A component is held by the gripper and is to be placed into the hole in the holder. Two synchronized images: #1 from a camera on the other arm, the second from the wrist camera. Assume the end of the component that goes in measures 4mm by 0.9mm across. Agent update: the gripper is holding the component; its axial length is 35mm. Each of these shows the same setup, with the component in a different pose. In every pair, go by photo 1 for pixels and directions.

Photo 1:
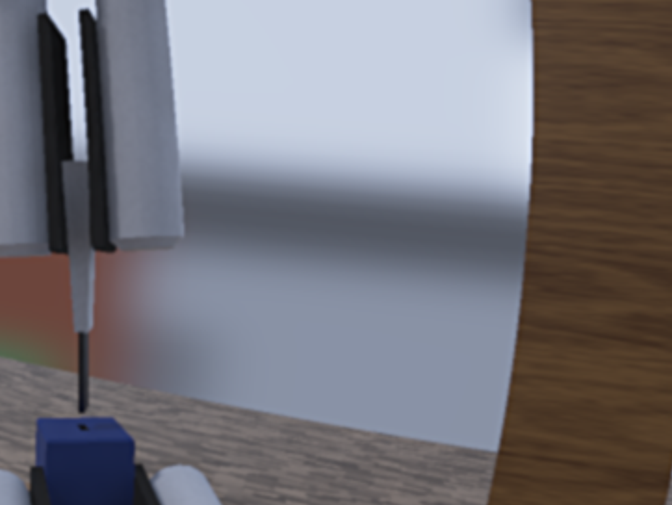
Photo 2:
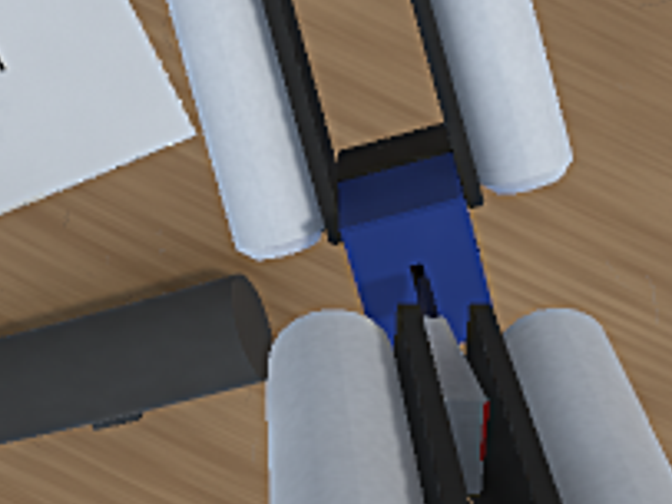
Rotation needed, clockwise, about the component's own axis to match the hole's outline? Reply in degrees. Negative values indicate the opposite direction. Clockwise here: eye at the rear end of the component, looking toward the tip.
-18

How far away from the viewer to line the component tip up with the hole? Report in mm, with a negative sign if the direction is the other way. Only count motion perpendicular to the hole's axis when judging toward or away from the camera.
0.0

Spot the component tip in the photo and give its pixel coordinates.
[83, 409]

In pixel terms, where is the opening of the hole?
[83, 427]

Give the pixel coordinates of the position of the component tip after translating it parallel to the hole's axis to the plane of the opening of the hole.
[83, 427]

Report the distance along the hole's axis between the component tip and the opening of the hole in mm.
2.6 mm

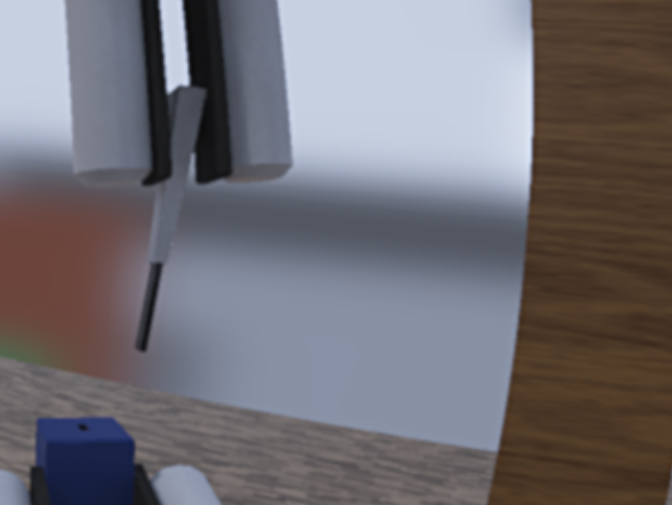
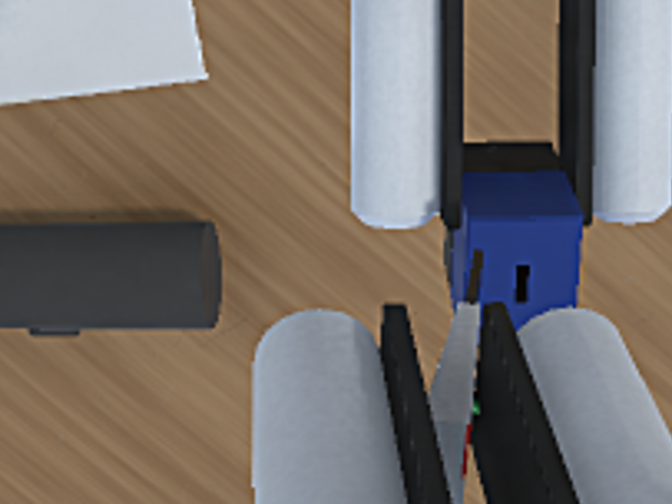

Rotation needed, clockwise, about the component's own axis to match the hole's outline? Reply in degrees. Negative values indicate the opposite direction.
-2

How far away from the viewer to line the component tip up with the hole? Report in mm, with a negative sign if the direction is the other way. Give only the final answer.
+6.6

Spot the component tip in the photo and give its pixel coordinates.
[140, 350]

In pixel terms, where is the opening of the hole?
[83, 427]

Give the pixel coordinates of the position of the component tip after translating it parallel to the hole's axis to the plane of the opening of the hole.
[137, 438]

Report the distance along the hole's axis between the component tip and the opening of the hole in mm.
12.1 mm

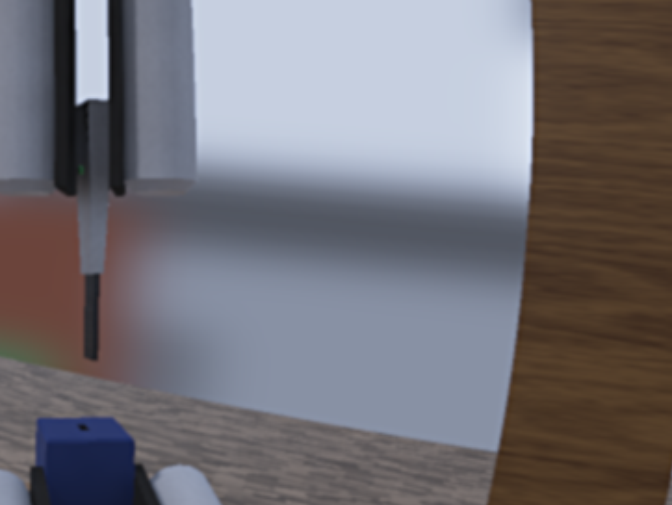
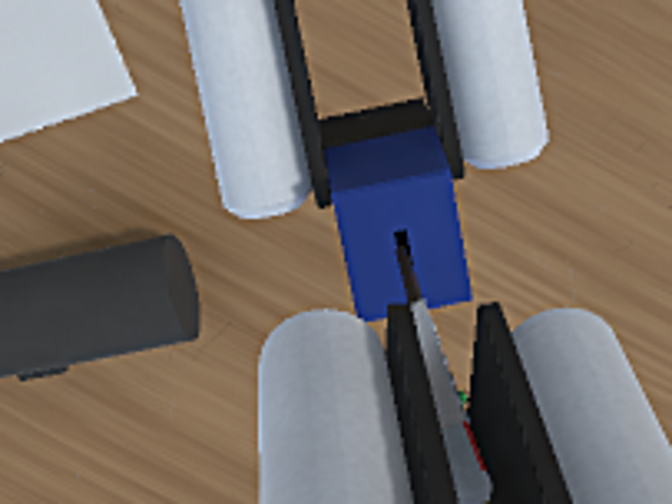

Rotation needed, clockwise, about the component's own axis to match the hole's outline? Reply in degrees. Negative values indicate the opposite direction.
+9

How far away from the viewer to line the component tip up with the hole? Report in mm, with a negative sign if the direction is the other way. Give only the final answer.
+3.5

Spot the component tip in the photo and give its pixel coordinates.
[90, 359]

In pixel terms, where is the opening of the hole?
[83, 427]

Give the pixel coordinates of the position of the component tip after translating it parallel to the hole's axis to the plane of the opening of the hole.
[88, 432]

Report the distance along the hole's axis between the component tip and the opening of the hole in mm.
10.4 mm

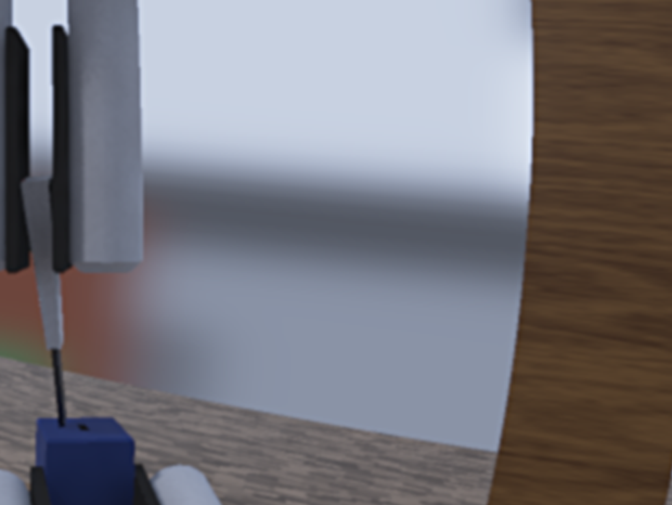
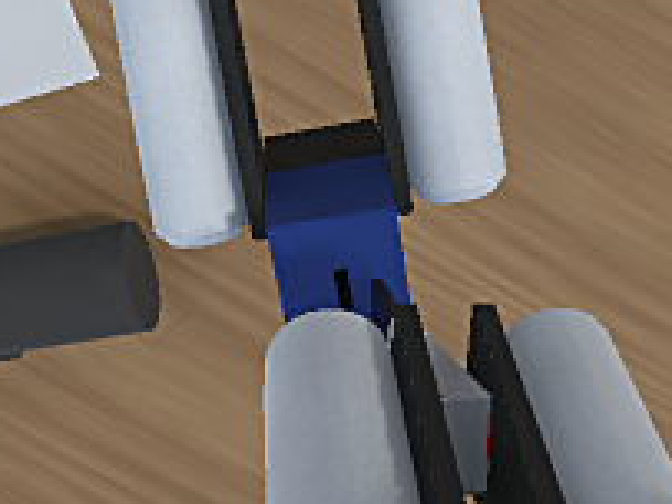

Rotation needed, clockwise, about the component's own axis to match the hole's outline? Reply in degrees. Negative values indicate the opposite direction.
-12

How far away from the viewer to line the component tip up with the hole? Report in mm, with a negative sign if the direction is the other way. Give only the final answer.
-0.7

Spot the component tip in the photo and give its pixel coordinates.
[62, 422]

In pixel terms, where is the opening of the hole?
[83, 427]

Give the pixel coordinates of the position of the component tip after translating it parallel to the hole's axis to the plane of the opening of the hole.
[62, 426]

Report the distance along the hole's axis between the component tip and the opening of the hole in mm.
0.5 mm

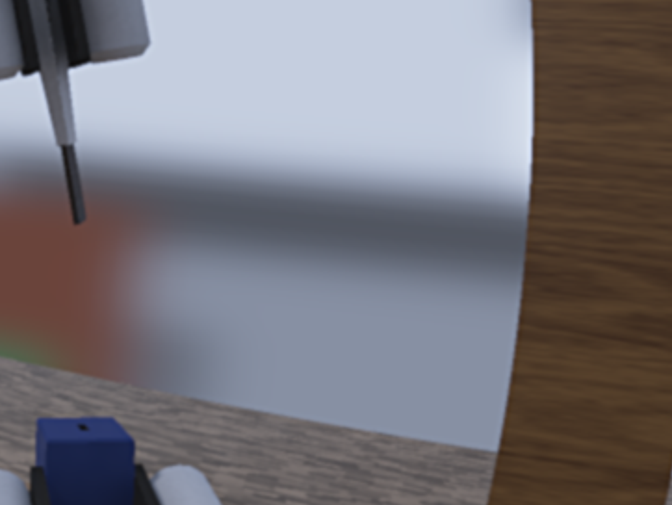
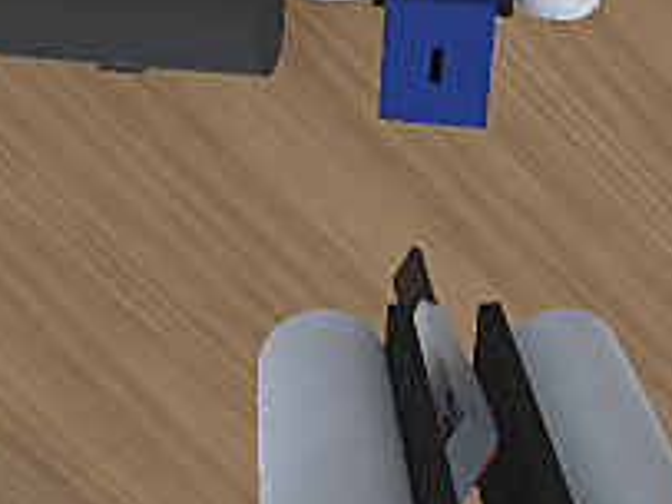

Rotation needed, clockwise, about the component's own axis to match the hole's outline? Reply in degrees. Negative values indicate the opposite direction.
-26

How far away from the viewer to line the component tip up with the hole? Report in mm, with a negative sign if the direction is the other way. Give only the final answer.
-5.8

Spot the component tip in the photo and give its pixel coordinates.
[80, 222]

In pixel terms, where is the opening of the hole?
[83, 427]

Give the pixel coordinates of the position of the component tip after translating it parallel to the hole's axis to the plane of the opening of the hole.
[77, 419]

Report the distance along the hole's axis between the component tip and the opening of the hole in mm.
29.5 mm
